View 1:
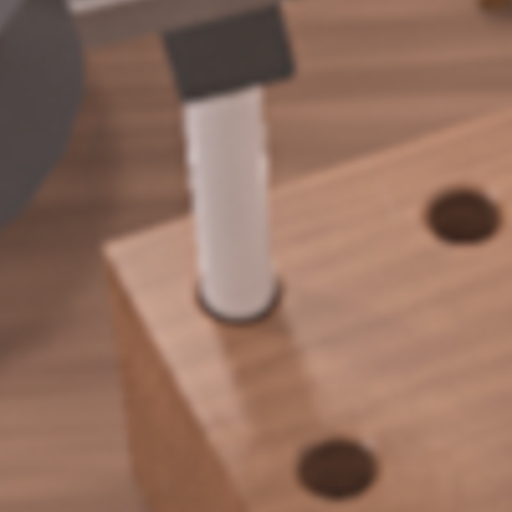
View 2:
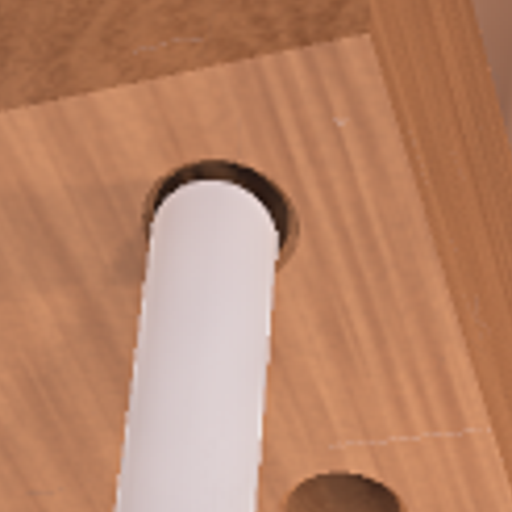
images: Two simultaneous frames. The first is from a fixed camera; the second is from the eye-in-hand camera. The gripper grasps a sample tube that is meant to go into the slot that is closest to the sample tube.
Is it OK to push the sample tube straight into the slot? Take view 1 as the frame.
Yes. It's lined up and straight, so guide it straight in.
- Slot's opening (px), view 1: x=238, y=292
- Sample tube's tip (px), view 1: x=239, y=293
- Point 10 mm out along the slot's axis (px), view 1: x=233, y=234
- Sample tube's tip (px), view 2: x=215, y=226
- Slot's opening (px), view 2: x=221, y=225
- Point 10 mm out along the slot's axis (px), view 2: x=211, y=327
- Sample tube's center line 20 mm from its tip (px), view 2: x=193, y=440
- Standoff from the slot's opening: 0 mm
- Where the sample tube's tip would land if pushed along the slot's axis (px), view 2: x=215, y=225
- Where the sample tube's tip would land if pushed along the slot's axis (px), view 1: x=239, y=294
